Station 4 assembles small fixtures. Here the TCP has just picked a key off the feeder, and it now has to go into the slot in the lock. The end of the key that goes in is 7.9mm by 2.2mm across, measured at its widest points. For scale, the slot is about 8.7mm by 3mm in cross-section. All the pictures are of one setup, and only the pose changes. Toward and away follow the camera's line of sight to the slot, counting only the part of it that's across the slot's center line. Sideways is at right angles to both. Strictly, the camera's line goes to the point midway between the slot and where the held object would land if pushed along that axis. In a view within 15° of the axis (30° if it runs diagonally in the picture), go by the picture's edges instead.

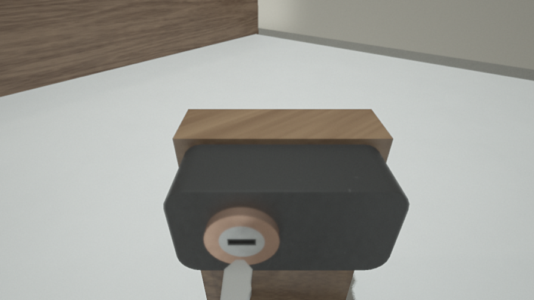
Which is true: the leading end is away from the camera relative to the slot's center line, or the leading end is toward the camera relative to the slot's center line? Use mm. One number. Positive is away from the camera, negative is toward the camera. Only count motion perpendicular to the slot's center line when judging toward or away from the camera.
0.0
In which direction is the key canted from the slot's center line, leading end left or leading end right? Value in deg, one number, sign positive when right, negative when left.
0
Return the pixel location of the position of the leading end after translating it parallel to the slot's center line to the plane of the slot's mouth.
(241, 242)
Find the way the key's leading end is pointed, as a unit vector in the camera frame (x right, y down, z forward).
[0.00, -0.55, 0.83]

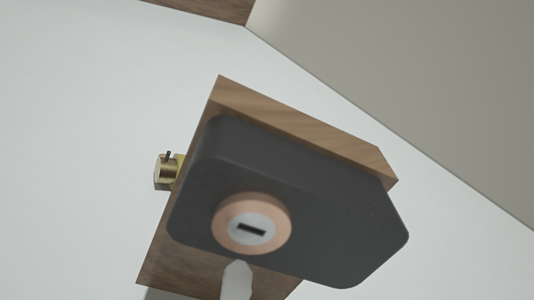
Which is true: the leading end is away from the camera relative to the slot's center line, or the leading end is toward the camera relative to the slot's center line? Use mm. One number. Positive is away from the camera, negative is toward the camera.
6.8
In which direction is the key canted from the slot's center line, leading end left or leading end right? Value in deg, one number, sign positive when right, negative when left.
0
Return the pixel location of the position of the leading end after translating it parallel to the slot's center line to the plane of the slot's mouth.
(241, 244)
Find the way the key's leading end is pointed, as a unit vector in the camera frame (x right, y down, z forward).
[0.00, -0.55, 0.83]

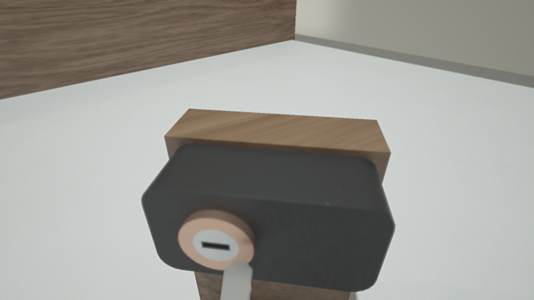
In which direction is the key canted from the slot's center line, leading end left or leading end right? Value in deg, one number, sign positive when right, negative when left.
-8
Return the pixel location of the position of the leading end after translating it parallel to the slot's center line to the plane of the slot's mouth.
(242, 250)
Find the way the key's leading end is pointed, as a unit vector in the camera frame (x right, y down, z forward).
[0.00, -0.55, 0.83]

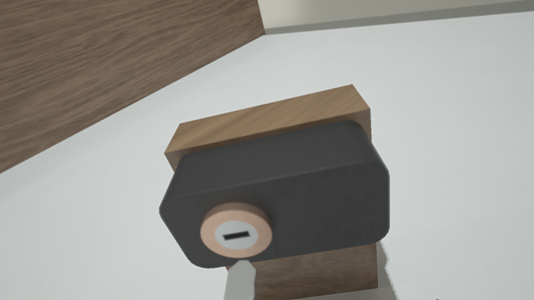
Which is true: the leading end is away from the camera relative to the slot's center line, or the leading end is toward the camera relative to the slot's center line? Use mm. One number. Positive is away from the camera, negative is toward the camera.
-2.6
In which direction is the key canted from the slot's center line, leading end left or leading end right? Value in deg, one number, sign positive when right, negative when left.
2
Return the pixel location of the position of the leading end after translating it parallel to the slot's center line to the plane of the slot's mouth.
(246, 230)
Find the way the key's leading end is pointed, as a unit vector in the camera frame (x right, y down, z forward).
[0.04, -0.55, 0.84]

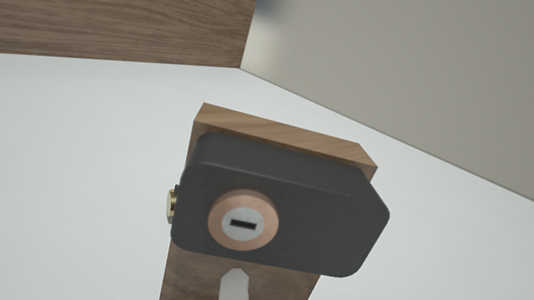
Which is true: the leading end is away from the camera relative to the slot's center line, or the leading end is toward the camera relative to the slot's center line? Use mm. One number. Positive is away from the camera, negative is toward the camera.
5.3
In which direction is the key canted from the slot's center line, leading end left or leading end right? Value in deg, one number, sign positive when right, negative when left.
0
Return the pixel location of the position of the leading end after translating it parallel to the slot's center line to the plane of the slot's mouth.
(238, 236)
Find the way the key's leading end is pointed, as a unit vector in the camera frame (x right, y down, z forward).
[-0.04, -0.44, 0.90]

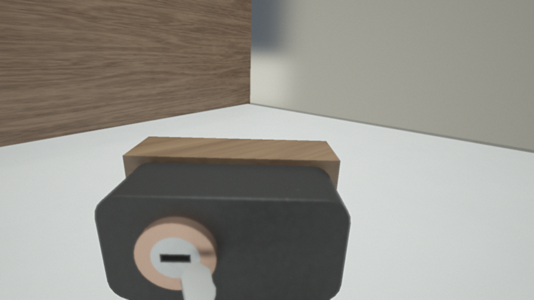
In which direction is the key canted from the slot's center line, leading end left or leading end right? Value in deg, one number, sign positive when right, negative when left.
-29
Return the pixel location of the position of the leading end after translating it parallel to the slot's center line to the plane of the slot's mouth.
(195, 258)
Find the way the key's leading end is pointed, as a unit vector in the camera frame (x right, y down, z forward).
[-0.41, -0.57, 0.71]

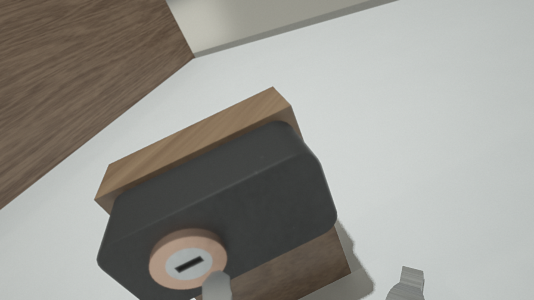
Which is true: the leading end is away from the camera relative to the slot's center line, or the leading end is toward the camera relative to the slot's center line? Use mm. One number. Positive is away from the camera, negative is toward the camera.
-2.6
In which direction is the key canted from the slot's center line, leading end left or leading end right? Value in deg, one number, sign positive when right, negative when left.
2
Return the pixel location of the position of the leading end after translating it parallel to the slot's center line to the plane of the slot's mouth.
(214, 254)
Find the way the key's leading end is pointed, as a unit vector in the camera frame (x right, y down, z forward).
[-0.23, -0.43, 0.88]

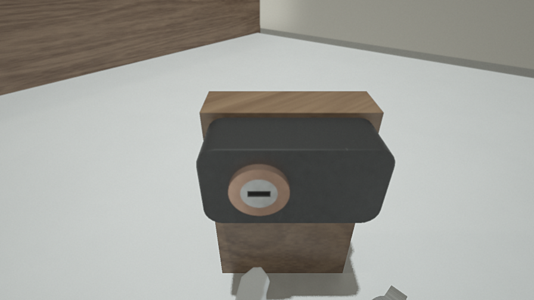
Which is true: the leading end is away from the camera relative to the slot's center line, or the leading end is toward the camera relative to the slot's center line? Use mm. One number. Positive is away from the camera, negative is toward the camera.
1.8
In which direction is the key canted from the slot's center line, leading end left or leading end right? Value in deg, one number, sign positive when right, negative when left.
10
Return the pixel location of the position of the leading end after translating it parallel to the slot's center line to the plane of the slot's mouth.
(259, 197)
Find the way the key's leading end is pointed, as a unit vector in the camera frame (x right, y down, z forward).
[0.17, -0.46, 0.87]
